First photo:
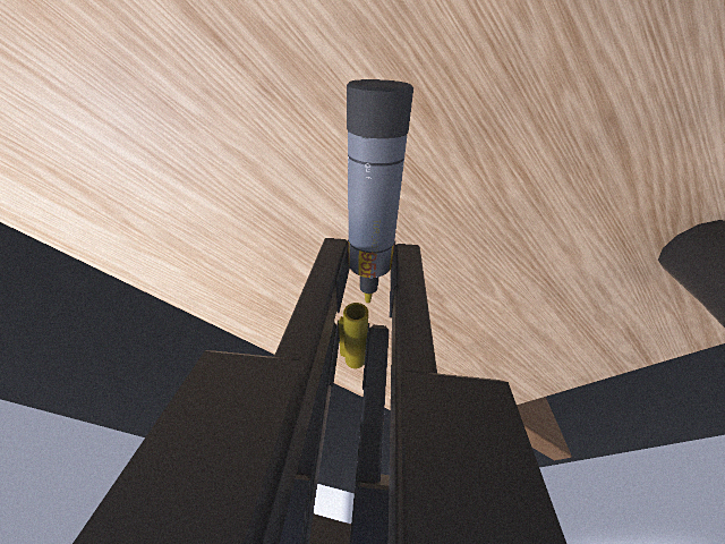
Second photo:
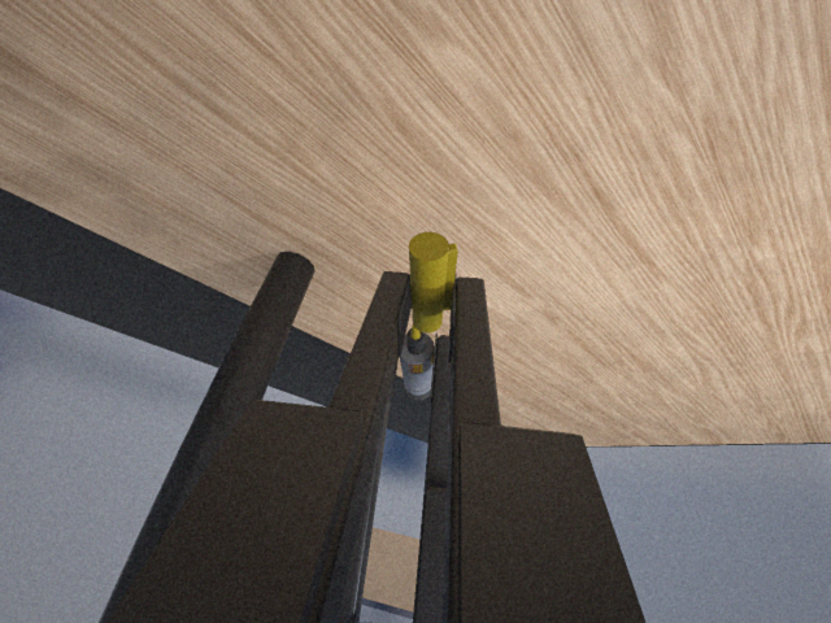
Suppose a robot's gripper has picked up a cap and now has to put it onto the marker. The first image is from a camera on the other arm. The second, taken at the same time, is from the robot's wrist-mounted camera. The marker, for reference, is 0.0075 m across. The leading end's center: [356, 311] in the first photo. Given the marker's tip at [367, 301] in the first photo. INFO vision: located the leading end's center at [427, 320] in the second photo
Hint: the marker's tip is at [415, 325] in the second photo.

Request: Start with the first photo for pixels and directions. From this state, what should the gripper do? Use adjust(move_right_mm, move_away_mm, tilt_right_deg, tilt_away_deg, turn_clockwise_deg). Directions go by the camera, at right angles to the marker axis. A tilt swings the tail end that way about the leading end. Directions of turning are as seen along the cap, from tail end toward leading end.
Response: adjust(4.6, 0.3, 0, -3, 0)
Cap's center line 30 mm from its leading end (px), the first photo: [355, 352]
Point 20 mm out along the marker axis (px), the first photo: [366, 333]
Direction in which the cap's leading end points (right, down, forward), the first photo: [0.03, -0.74, -0.67]
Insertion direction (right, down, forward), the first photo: [0.03, -0.77, -0.63]
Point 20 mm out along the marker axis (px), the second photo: [413, 295]
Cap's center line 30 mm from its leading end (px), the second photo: [428, 262]
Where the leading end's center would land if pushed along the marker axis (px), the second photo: [427, 328]
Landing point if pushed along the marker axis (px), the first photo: [356, 301]

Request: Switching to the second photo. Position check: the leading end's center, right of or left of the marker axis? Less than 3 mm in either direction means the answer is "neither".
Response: Right

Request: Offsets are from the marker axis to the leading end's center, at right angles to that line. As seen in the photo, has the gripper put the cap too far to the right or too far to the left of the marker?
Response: It has put it too far to the right.
